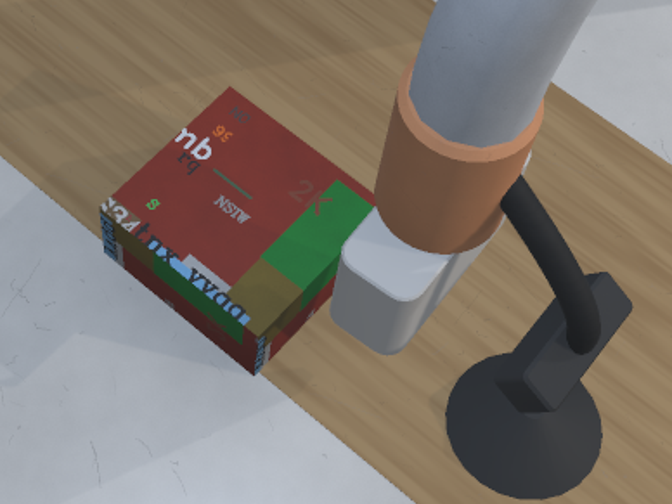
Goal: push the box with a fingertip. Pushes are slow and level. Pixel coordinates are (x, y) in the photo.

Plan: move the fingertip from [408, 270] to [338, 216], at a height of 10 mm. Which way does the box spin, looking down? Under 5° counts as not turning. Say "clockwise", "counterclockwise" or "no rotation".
counterclockwise

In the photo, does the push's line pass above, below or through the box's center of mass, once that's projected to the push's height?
Above it

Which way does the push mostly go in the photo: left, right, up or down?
left
